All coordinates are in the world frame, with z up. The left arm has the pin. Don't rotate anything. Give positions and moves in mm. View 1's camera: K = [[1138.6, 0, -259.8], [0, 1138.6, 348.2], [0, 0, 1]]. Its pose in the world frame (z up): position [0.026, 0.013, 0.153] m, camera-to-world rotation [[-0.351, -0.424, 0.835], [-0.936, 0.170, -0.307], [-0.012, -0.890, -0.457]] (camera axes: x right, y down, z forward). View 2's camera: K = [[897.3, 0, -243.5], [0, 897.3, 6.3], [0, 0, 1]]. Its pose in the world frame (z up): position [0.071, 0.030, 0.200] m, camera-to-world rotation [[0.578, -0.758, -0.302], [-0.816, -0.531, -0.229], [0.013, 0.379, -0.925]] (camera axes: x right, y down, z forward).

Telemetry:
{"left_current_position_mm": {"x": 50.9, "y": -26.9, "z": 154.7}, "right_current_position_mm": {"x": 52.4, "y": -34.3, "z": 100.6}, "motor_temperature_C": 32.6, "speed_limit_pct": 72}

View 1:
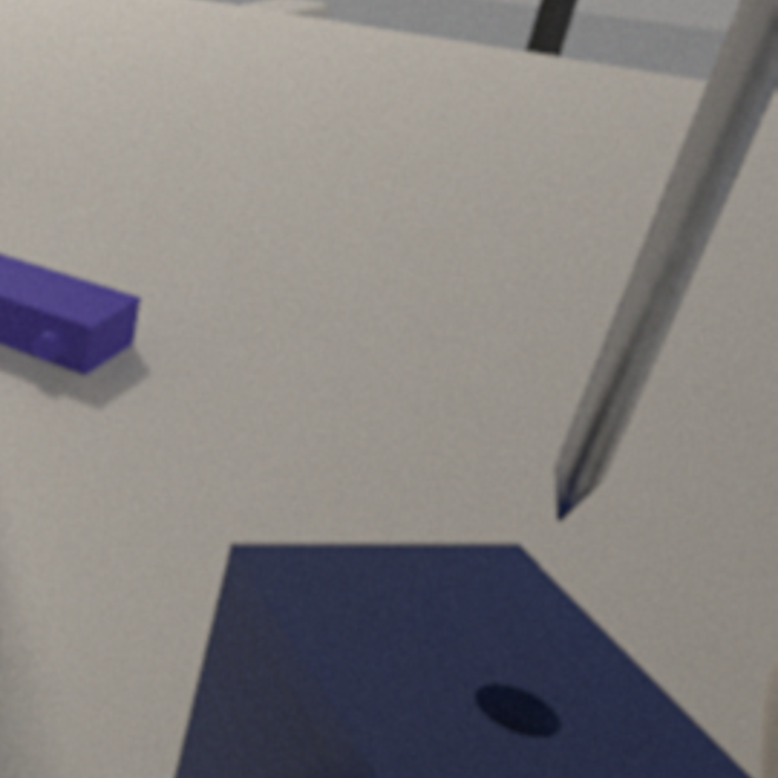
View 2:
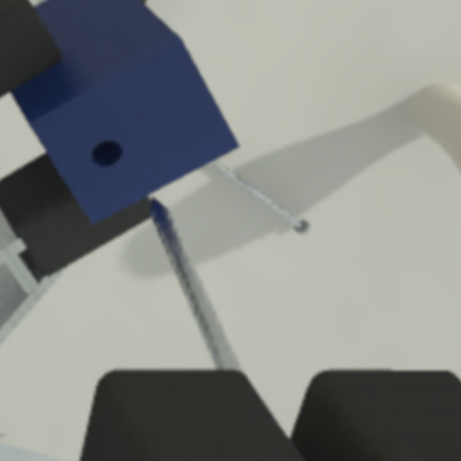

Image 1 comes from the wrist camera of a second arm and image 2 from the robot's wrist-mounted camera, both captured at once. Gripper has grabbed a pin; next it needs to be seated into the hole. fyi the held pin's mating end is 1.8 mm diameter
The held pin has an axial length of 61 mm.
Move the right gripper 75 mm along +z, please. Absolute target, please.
{"x": 52.4, "y": -34.3, "z": 175.6}
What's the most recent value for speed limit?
72%
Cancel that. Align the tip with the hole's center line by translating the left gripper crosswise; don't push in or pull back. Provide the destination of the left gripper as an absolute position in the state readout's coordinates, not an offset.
{"x": 49.6, "y": -27.0, "z": 154.7}
